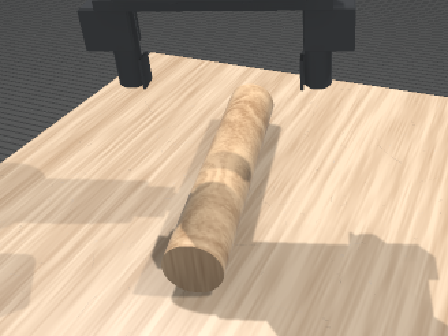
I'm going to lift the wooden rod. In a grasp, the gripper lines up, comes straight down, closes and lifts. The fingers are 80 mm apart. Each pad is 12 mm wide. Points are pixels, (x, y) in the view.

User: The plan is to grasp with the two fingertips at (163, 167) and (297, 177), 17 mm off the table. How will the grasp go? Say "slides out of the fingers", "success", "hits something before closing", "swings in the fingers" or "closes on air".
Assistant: success
